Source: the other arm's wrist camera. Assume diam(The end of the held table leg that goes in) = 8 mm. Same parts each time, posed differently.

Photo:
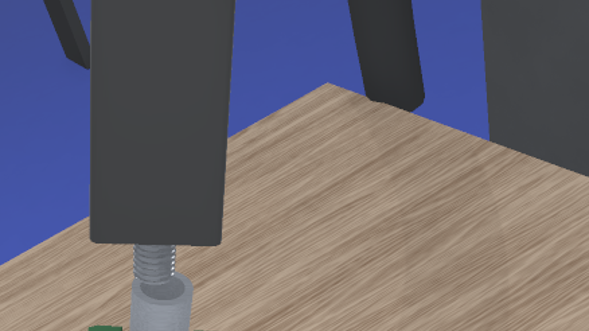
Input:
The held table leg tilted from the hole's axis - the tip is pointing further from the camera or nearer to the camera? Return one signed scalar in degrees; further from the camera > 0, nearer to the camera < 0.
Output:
-1
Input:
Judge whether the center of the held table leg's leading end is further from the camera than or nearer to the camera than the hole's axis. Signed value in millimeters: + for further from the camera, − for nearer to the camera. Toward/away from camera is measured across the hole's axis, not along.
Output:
-0.9
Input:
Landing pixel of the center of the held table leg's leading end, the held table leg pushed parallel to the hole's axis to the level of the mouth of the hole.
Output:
[152, 288]
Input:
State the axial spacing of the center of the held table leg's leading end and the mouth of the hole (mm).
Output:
3.4 mm

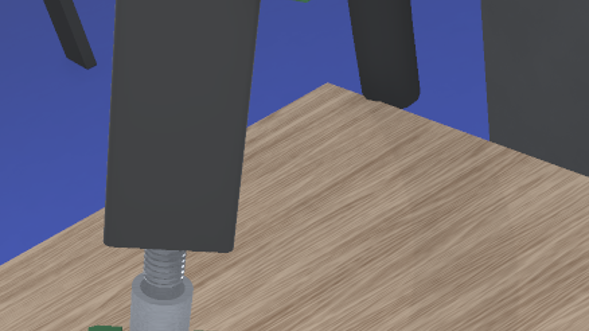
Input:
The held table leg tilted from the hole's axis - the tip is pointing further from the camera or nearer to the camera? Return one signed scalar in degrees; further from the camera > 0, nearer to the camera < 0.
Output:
0
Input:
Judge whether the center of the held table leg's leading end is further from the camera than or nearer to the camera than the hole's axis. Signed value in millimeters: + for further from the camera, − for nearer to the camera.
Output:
0.0
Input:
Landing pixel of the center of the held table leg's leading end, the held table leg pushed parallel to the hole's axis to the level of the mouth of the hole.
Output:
[162, 286]
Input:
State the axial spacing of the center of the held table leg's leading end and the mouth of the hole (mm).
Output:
2.4 mm

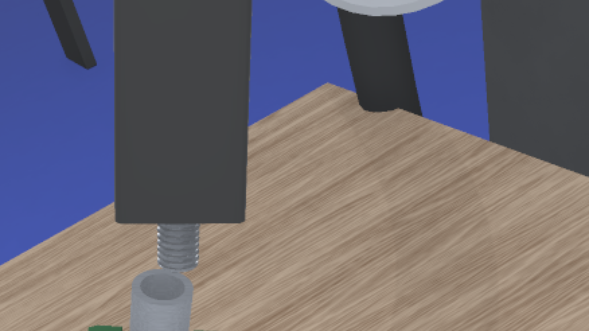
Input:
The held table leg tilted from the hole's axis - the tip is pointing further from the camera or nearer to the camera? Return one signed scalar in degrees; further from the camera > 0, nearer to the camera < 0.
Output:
-7
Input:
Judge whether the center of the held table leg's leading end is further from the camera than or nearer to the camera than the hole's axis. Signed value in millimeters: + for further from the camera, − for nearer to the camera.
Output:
+1.4
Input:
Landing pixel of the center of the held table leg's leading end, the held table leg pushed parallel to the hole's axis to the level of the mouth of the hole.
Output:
[176, 283]
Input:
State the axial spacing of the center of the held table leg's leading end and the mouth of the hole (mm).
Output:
4.7 mm

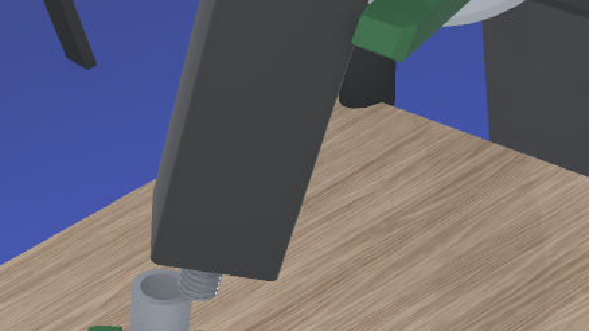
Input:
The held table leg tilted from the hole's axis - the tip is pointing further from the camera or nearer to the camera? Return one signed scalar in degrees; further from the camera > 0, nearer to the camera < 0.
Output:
+5
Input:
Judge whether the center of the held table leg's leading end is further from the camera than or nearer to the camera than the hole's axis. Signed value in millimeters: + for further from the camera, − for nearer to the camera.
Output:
-0.4
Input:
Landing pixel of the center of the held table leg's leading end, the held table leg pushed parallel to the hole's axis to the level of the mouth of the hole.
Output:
[196, 291]
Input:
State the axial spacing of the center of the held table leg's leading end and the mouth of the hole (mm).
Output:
0.7 mm

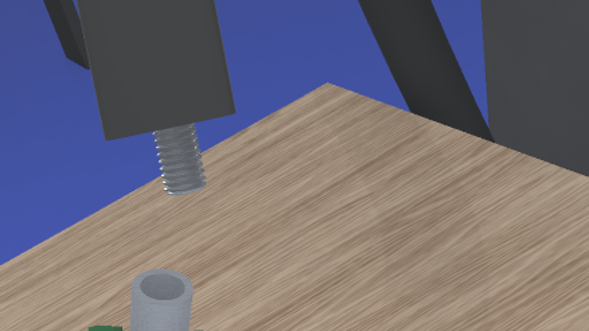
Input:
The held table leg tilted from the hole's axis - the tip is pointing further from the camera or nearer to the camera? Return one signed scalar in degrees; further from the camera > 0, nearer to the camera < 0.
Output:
-14
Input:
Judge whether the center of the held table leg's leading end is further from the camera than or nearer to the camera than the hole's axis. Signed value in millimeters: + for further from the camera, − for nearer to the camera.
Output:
+6.1
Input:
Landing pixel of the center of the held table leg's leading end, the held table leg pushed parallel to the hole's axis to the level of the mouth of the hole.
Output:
[178, 269]
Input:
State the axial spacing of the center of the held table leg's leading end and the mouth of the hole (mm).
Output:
17.9 mm

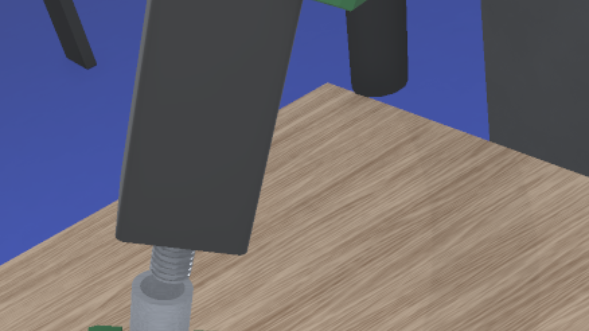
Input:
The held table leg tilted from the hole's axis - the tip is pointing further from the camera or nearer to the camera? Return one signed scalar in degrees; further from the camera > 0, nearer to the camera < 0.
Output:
+2
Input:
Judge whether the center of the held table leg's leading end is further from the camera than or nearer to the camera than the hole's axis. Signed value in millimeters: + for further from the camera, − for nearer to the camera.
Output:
-1.5
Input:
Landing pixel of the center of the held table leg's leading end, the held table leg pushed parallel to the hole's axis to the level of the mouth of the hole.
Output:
[168, 291]
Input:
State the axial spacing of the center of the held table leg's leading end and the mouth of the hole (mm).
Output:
4.7 mm

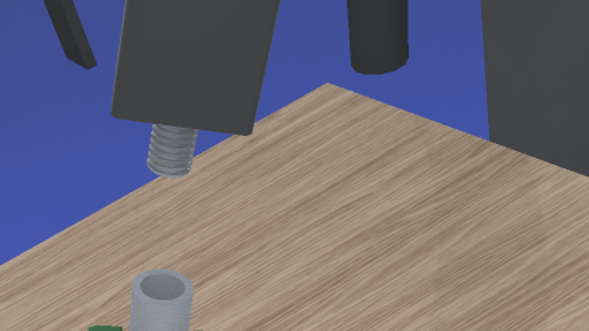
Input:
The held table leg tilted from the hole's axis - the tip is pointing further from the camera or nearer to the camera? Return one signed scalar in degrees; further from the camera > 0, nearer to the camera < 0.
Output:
+2
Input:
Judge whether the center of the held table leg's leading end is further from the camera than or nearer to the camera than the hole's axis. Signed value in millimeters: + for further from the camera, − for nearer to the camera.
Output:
+2.3
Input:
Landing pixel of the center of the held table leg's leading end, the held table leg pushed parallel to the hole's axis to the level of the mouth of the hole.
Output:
[160, 279]
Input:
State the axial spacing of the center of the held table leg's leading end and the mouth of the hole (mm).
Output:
24.1 mm

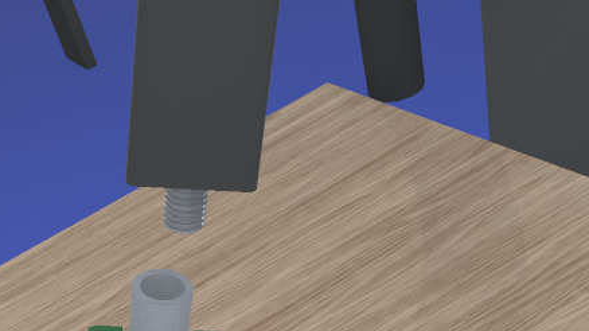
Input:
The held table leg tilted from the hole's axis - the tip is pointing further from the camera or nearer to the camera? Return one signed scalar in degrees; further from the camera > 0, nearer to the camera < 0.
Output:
0
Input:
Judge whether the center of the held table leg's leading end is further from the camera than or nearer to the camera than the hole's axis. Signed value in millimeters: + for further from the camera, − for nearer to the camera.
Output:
+5.7
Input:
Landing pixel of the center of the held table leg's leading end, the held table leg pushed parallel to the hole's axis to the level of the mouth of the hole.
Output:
[179, 271]
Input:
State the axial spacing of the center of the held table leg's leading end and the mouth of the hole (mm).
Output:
10.9 mm
